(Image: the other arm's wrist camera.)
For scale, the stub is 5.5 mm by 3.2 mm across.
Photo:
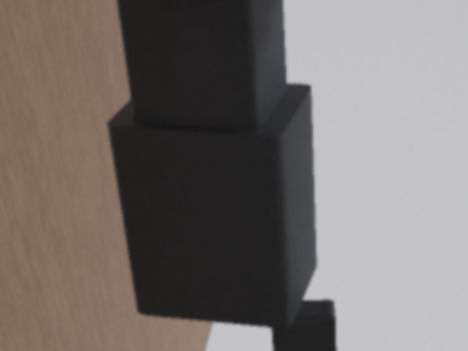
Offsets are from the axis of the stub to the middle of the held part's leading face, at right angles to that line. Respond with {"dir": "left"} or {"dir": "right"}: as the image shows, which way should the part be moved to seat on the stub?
{"dir": "right"}

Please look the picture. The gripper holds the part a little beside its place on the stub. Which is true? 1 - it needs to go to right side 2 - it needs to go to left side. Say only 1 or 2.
1

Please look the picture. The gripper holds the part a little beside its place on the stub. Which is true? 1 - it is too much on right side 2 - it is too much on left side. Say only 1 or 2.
2

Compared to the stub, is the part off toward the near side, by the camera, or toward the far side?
Toward the far side, 3.4 mm.

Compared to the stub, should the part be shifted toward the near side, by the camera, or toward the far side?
Toward the near side, 3.4 mm.

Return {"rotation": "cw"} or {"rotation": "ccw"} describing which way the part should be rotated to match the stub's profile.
{"rotation": "ccw"}

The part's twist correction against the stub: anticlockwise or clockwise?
The twist correction is anticlockwise.

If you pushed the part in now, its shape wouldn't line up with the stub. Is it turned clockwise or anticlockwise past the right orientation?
It's turned clockwise past it.
